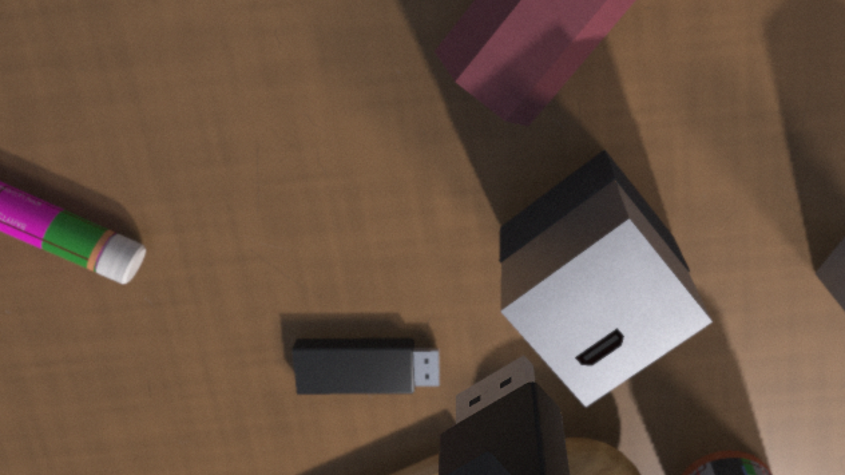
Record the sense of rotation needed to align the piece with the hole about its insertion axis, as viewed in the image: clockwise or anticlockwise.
anticlockwise

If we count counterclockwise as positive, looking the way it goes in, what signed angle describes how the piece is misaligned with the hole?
-3°

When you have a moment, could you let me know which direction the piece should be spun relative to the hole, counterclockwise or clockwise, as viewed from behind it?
Counterclockwise

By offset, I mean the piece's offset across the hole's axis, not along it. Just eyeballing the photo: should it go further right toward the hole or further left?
It should go further right.

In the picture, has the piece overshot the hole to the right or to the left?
It has overshot to the left.

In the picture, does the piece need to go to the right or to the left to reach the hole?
It needs to go to the right.

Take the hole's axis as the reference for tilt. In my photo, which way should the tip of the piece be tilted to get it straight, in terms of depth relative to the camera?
Away from the camera

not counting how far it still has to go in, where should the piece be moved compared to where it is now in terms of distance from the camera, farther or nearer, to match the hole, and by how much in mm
farther, 45.4 mm

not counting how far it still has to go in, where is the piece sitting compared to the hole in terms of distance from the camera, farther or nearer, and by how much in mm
nearer, 45.4 mm

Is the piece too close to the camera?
Yes.
